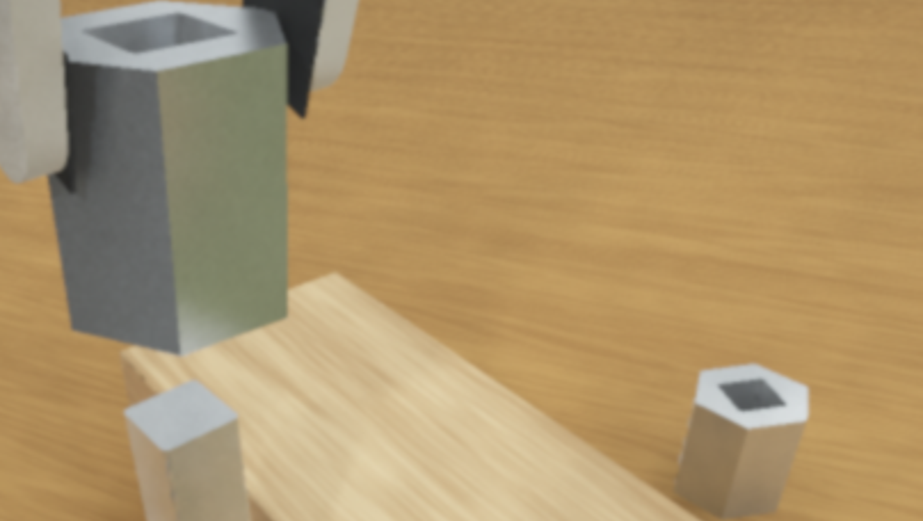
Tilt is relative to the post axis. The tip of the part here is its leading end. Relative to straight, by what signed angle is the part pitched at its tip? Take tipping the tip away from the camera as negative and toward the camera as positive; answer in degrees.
+2°
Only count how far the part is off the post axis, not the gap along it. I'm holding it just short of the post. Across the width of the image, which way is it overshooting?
To the right.
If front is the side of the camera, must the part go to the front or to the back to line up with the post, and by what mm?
To the back, 4.5 mm.
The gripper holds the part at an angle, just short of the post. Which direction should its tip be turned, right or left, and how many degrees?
Right, 4 degrees
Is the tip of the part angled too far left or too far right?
Too far left
